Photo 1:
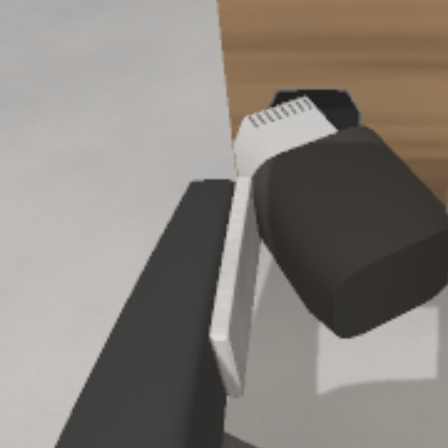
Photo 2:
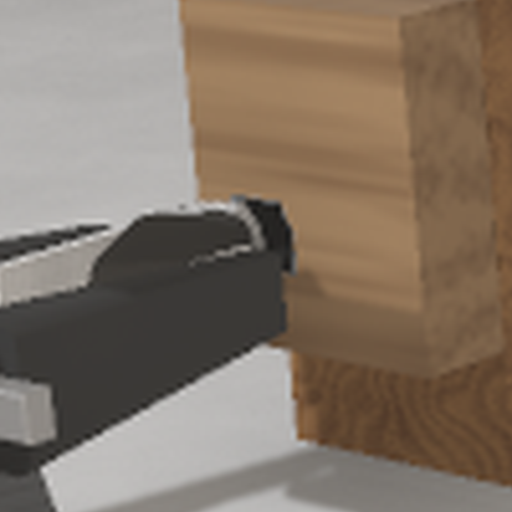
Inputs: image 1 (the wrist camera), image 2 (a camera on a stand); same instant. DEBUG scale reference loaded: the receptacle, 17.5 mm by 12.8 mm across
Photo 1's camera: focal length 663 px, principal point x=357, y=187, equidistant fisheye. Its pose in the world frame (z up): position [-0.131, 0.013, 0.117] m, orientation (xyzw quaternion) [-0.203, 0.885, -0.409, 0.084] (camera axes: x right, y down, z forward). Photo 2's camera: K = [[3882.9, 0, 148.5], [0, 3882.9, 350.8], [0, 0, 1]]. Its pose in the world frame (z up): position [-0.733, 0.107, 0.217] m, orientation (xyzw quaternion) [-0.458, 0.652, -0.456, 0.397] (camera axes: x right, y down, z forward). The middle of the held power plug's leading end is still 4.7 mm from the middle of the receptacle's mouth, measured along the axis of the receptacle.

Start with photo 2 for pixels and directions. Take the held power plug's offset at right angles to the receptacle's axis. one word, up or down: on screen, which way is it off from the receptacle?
up
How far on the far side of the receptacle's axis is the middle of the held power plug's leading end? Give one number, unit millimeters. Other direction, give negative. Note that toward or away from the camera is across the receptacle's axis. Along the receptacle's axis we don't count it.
6.0
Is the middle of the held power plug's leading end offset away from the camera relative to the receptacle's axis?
yes
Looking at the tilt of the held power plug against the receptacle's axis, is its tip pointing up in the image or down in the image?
up
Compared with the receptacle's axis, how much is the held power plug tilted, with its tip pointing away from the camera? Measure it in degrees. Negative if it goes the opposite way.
28
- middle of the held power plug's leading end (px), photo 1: x=277, y=133
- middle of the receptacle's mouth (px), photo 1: x=313, y=118
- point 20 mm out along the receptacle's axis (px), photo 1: x=308, y=188
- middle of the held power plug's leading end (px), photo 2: x=216, y=235
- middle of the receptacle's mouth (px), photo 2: x=259, y=234
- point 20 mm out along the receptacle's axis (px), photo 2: x=177, y=260
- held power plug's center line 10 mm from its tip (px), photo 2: x=200, y=252
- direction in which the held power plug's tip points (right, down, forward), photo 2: [0.31, -0.34, 0.89]
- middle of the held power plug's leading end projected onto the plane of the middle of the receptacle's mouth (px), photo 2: x=235, y=229
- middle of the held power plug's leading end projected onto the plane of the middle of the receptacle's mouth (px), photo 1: x=279, y=118
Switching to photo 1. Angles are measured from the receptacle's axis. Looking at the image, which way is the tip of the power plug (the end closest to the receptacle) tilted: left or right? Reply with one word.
left
